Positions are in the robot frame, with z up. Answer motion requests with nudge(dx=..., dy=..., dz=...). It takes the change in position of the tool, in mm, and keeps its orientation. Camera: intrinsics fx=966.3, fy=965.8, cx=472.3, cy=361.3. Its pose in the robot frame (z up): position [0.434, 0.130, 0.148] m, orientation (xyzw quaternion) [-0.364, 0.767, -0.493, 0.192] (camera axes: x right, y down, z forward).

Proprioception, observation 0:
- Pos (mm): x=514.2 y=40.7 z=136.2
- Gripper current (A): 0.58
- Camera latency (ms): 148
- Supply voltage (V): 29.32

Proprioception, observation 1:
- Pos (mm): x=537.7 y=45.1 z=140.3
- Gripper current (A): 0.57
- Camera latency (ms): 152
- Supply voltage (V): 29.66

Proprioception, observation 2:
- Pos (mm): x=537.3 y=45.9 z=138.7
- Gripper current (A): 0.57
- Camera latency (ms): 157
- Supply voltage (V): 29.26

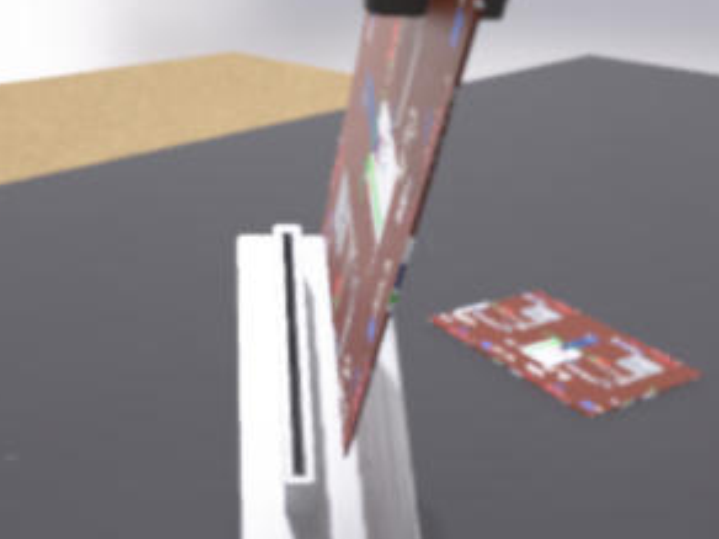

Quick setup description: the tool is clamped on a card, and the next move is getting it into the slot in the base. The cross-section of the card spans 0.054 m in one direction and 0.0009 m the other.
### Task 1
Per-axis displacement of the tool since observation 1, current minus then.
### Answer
x=-0.4 y=0.8 z=-1.6
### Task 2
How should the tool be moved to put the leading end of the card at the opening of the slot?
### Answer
nudge(dx=6.2, dy=4.9, dz=-2.8)
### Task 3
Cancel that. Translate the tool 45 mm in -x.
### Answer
nudge(dx=-45.0, dy=0.0, dz=0.0)
